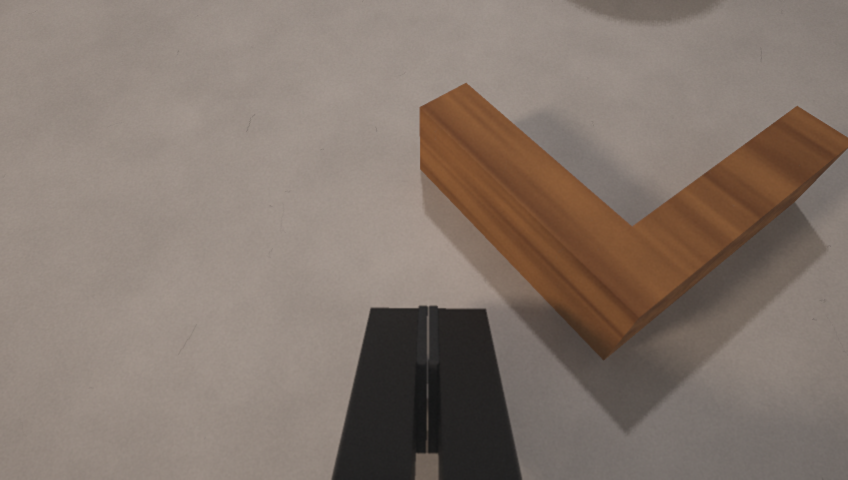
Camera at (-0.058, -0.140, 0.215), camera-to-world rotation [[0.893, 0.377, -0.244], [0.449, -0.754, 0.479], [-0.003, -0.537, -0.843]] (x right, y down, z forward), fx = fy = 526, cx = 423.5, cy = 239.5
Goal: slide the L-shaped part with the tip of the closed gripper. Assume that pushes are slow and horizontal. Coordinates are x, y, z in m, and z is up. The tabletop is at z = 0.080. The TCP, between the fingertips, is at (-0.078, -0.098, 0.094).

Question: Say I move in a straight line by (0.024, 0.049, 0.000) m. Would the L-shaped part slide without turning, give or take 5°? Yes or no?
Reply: Yes

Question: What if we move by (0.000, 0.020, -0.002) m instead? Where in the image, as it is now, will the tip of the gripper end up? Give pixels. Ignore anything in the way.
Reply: (461, 285)

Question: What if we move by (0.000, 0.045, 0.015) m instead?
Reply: (505, 176)
